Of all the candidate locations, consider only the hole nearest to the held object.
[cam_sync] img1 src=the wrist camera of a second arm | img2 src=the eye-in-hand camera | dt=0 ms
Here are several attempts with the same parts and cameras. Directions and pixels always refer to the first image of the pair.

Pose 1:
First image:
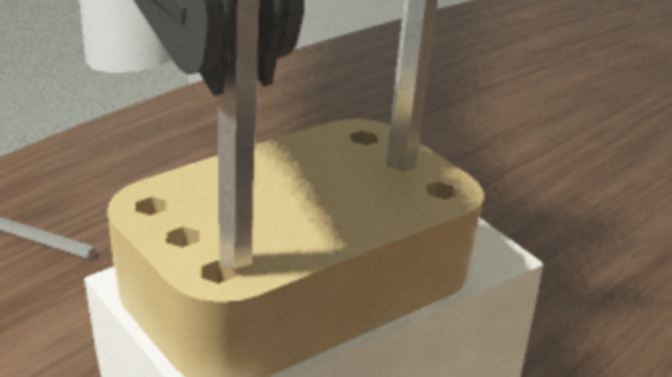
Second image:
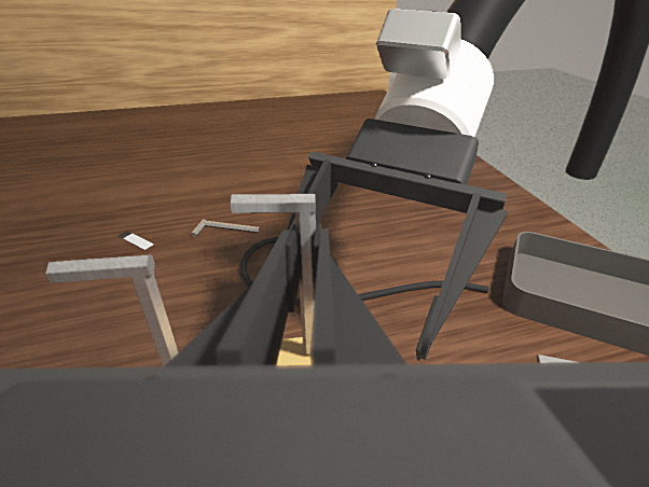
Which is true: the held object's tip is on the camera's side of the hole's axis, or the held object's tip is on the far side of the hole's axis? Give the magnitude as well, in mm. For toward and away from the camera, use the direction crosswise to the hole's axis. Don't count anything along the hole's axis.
2 mm to the far side

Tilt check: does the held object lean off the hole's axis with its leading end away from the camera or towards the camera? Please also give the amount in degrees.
1° away
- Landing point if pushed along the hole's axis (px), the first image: (236, 266)

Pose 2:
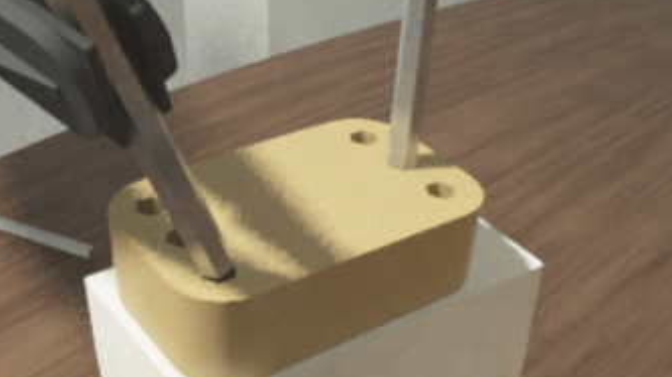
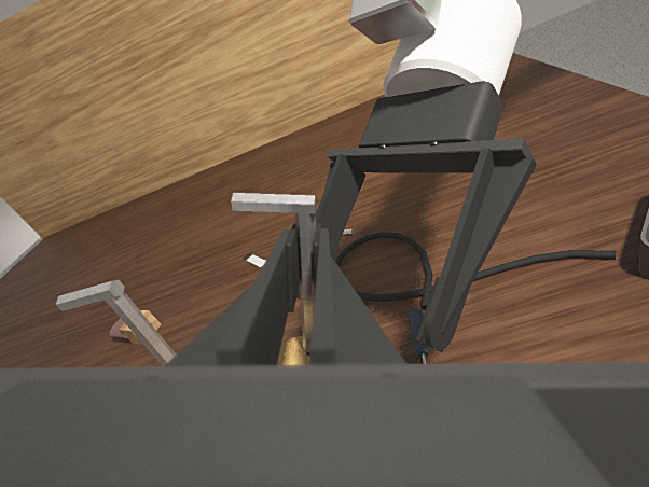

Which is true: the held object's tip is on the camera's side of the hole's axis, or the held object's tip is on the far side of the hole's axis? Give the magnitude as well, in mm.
0 mm

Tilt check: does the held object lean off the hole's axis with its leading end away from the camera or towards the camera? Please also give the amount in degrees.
12° away
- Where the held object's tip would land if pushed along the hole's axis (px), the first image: (218, 271)
